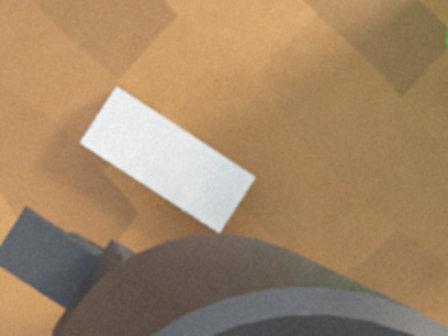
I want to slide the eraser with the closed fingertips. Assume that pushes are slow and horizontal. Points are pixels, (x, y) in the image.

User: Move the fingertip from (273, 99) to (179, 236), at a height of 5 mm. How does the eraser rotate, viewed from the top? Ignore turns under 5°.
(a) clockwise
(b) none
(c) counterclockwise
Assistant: a
